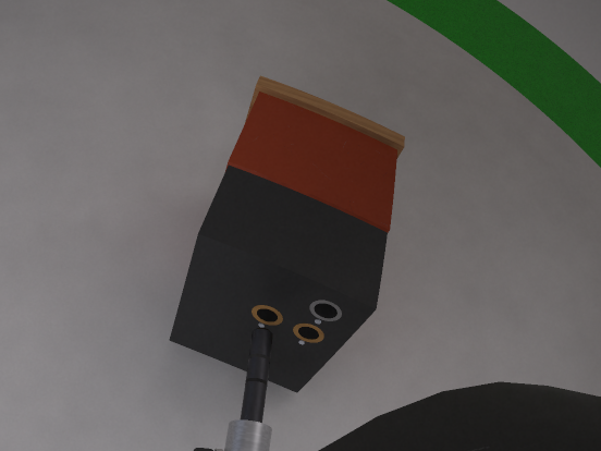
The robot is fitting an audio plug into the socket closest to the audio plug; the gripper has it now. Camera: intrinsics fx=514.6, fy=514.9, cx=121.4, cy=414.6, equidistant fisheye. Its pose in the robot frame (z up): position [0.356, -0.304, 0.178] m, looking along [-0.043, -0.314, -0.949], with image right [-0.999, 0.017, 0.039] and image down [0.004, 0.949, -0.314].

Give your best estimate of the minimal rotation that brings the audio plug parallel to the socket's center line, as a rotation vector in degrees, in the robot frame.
[4, -2, -11]

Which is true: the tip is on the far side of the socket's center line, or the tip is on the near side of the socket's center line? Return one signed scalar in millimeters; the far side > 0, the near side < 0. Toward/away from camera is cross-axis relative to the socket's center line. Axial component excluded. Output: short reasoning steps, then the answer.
Tip at (262, 331), socket at (267, 315)
Gap along the axis ≈ 7.9 mm
Pushed straight in, it lands at (269, 310)
Its miss has a component of 5.4 px to the near side
Scale that way ≈ 1.8 px/mm
Offset = 5.4 / 1.8 = 3.0 mm
Answer: -3.0

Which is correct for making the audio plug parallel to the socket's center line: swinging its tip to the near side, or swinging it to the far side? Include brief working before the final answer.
Tip at (262, 331)
30 mm back along its center line: (250, 426)
If it were straight, that would be at (233, 419)
The difference has a component of 3.6 px to the far side
At about 1.34 px/mm, that's 3.6 / 1.34 = 2.7 mm
Its tail end leans asin(2.7 / 30) = 5° that way, so its tip points to the near side
Answer: far side

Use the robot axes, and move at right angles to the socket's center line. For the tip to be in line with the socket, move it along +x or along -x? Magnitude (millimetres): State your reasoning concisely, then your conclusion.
Move right ≈ -0.2 mm, along [-0.91, 0.39, 0.13]
Move to the far side ≈ 3.0 mm, along [-0.12, 0.05, -0.99]
x: -0.2 × -0.91 + 3.0 × -0.12 = -0.2 mm
Answer: 0.2 mm -x

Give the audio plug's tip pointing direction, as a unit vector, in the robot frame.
[-0.22, -0.97, 0.07]

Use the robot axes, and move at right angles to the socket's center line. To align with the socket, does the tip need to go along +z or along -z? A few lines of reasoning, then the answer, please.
Move right ≈ -0.2 mm, along [-0.91, 0.39, 0.13]
Move to the far side ≈ 3.0 mm, along [-0.12, 0.05, -0.99]
z: -0.2 × 0.13 + 3.0 × -0.99 = -3.0 mm
Answer: -z

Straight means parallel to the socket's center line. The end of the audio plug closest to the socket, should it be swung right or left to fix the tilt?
It should be swung right.

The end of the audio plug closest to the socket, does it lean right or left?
It leans left.
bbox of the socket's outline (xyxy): [256, 308, 277, 322]
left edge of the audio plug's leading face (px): (255, 329)
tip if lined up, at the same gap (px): (260, 335)
